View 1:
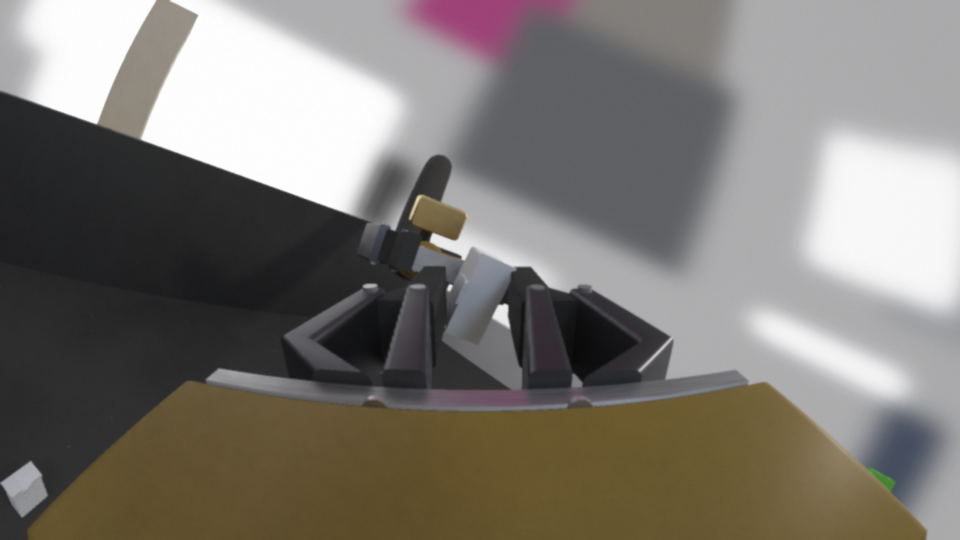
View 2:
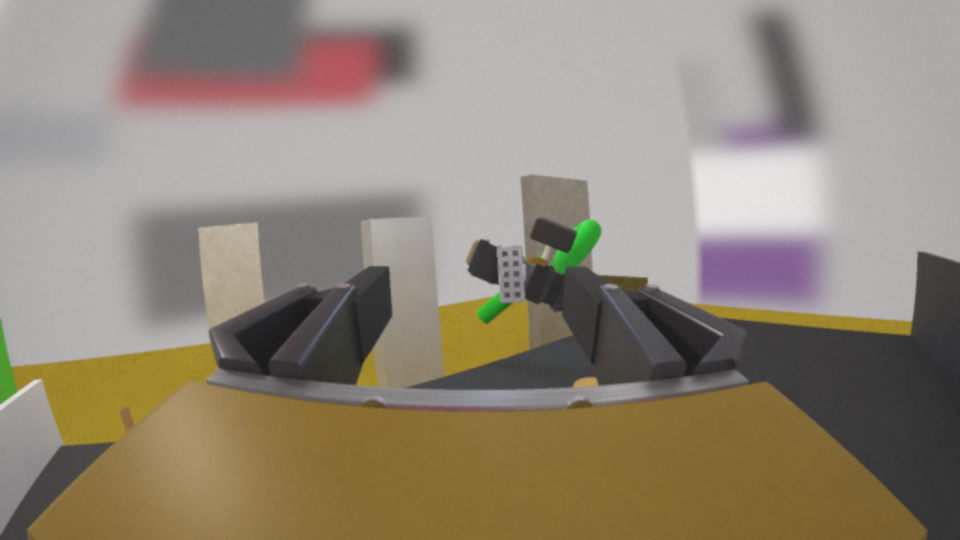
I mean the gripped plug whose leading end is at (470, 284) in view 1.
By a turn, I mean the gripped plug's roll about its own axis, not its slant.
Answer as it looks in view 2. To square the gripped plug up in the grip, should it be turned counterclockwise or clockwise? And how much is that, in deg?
26° clockwise
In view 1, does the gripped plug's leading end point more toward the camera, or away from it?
Away
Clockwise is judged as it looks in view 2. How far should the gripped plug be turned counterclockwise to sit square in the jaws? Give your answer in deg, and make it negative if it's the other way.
-26
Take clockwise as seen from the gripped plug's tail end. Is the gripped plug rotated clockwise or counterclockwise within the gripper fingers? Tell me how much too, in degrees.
26° clockwise
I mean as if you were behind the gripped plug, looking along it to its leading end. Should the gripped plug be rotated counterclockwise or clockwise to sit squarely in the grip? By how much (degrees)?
26° counterclockwise
